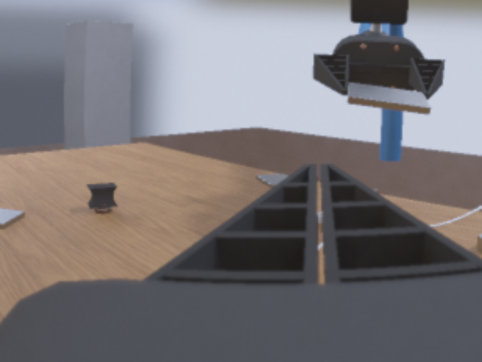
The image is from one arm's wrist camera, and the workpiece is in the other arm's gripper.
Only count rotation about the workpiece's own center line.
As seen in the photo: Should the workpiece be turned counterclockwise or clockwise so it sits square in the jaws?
Counterclockwise

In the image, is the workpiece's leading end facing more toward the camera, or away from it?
Toward

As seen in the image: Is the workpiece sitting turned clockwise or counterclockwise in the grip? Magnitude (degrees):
Clockwise, 5.5 degrees
